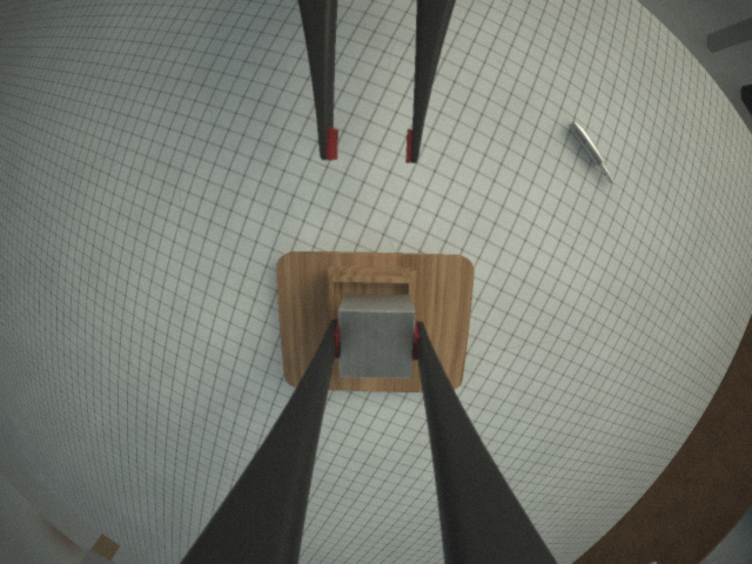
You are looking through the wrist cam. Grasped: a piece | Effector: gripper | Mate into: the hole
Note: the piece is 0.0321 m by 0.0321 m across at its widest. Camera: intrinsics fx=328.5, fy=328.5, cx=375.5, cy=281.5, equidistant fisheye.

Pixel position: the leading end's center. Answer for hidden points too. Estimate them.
(376, 324)
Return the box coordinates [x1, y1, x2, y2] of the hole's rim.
[333, 281, 409, 352]
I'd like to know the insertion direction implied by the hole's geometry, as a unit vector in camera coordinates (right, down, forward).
[0.01, -0.22, 0.98]
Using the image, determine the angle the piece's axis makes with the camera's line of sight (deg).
20
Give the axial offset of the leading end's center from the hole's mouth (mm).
8
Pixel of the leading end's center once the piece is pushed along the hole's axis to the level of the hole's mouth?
(377, 319)
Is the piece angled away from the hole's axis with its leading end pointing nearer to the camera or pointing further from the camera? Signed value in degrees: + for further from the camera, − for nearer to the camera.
0
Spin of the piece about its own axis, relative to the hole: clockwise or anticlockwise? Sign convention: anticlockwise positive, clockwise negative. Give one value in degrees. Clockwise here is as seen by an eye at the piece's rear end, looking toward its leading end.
0
